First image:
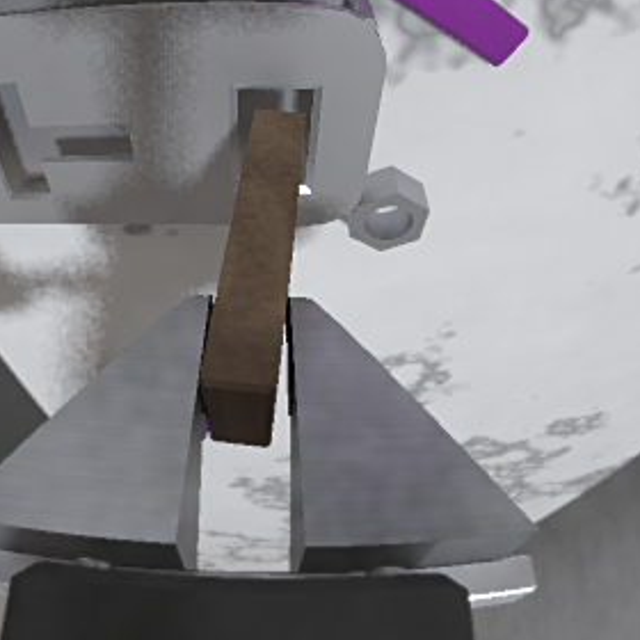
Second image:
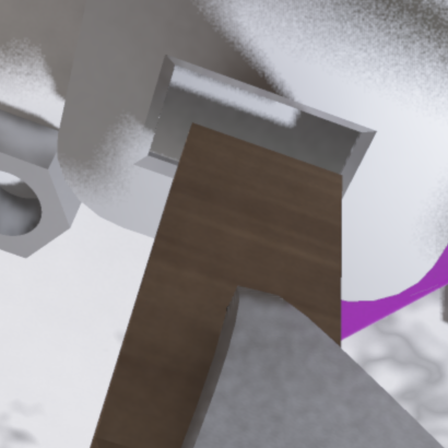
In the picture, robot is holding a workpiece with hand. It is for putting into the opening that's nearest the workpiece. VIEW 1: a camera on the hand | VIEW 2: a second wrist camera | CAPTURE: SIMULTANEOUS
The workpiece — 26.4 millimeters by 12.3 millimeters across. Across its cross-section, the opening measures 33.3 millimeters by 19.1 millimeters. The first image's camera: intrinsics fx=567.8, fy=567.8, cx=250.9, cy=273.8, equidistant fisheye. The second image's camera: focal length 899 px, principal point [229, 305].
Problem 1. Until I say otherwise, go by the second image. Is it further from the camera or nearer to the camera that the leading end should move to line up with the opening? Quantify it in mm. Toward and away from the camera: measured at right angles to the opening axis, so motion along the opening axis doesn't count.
Nearer, 1.5 mm

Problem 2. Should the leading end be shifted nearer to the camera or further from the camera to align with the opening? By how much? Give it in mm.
Nearer, 1.5 mm

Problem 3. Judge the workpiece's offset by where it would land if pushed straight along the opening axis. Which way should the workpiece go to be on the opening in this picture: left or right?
left

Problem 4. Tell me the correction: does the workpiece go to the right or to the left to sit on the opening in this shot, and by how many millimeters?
To the left, 2.0 millimeters

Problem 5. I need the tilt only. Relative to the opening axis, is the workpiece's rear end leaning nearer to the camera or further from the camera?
Nearer
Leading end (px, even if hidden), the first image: [278, 150]
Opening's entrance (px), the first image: [273, 142]
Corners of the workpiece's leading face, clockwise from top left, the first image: [259, 110], [301, 113], [296, 186], [258, 183]
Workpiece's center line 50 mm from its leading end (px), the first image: [254, 311]
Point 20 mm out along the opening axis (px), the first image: [274, 194]
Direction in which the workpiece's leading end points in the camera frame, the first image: [0.13, -0.78, 0.61]
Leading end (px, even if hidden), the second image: [256, 176]
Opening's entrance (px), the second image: [250, 148]
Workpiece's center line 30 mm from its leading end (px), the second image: [239, 278]
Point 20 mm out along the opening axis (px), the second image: [234, 217]
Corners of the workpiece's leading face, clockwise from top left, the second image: [196, 126], [334, 175], [312, 223], [179, 177]
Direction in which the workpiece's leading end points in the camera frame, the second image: [0.10, -0.60, 0.79]
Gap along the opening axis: 5.7 mm
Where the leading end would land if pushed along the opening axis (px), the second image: [260, 157]
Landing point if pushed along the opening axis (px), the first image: [278, 136]
